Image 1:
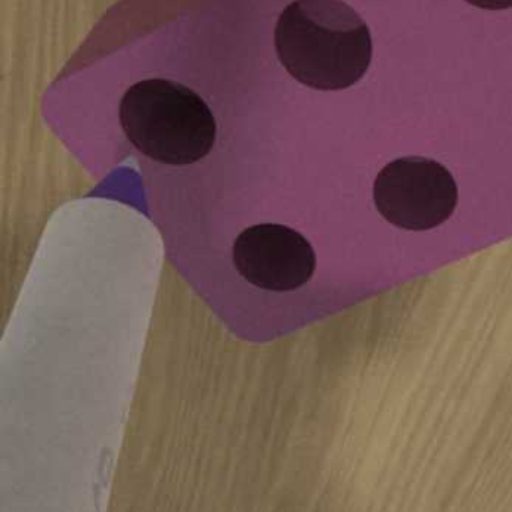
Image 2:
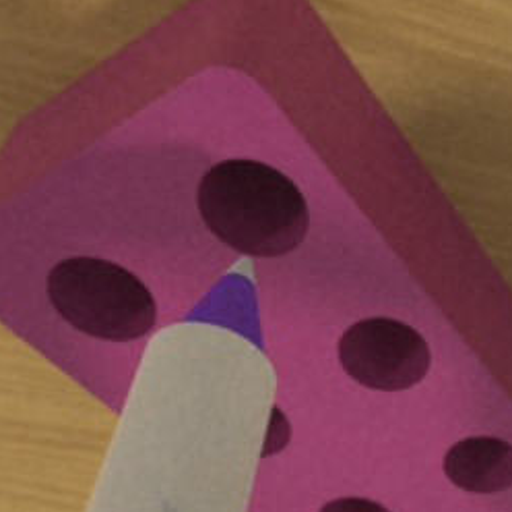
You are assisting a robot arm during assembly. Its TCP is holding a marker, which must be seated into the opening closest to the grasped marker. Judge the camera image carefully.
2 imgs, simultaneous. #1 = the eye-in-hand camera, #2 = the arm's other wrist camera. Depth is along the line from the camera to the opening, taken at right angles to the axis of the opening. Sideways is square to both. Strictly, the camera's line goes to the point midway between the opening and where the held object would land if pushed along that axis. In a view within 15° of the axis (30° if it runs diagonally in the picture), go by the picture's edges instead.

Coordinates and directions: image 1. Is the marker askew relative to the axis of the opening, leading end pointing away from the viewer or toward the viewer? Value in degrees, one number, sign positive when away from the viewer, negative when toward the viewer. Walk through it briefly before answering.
If it were straight, the marker would be seen about 33° from end-on
It's seen about 34° from end-on
Its tail end leans 34 - 33 = 1° away from the viewer, so its leading end points toward the viewer
Answer: -1
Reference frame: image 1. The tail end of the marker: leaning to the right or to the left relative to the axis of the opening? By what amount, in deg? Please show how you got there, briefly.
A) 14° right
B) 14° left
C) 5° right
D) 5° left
Leading end at (132, 159)
50 mm back along its center line: (56, 407)
If it were straight, that would be at (16, 386)
The difference has a component of 44.6 px to the right
At about 10.44 px/mm, that's 44.6 / 10.44 = 4.3 mm
Its tail end leans asin(4.3 / 50) = 5° that way, so its leading end points to the left
Answer: C
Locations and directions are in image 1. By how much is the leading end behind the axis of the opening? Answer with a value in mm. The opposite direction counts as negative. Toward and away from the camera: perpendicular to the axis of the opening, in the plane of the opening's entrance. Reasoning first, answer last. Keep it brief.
Image 1: leading end at (132, 159), opening at (167, 123)
Image 2: leading end at (245, 261), opening at (254, 210)
Let g be the gap along the axis, d the offset away from image 1's camera, and s the offset to the right in image 1
s ≈ -2.2 mm
In image 1 it looks 7.2 mm out along the axis: 0.5 g + 0.87 d + 0.01 s = 7.2
In image 2 it looks 6.4 mm out along the axis: 0.54 g - 0.08 d + 0.84 s = 6.4
Solving: g = 15.2 mm, d = -0.4 mm
Answer: -0.4
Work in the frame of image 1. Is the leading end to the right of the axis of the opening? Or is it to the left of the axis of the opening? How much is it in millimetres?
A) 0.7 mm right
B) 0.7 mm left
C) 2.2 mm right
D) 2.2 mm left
D
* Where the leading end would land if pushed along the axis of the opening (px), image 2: (261, 198)
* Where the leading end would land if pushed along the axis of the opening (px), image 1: (155, 114)
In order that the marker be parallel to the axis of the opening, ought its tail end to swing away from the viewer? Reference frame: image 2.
No
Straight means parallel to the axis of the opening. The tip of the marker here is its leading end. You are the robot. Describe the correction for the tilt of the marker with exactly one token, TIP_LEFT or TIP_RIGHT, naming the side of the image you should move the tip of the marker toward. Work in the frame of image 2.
TIP_LEFT
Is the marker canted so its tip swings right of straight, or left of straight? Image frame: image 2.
Right
